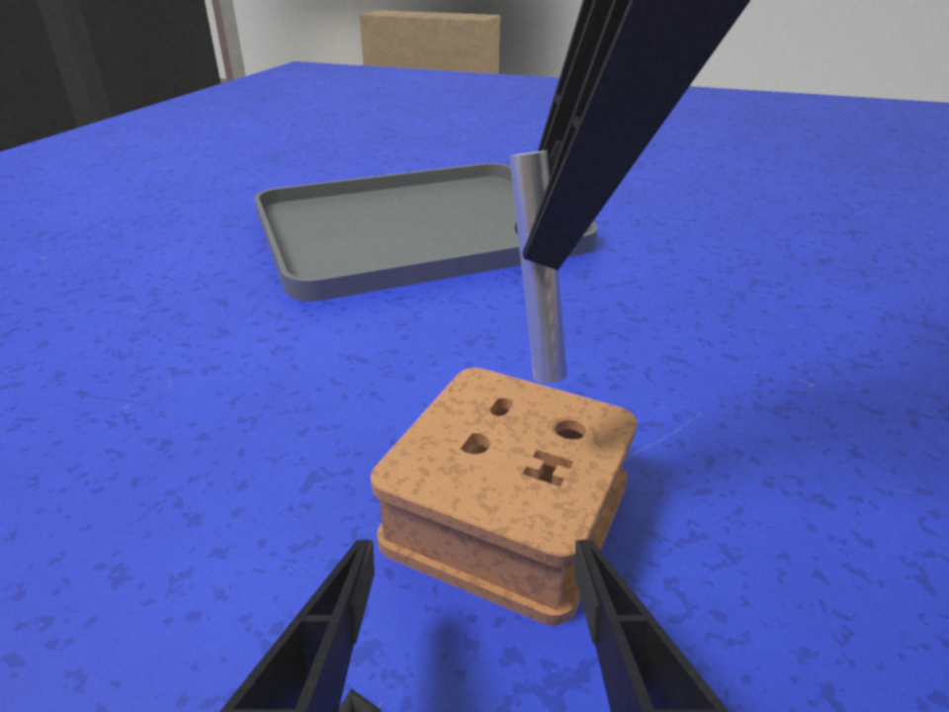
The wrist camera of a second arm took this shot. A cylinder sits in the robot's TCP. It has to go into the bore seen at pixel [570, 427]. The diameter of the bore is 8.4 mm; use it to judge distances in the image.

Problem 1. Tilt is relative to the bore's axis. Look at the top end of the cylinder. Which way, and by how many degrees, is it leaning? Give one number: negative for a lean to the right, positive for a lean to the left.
+10°
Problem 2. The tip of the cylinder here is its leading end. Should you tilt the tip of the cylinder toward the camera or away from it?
away
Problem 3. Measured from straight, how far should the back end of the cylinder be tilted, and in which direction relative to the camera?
12°, toward the camera
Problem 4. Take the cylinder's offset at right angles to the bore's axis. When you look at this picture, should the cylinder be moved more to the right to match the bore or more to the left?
right
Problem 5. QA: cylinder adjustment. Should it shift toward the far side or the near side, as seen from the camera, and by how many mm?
Far side, 12 mm
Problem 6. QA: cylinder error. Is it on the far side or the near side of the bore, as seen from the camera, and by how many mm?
Near side, 12 mm
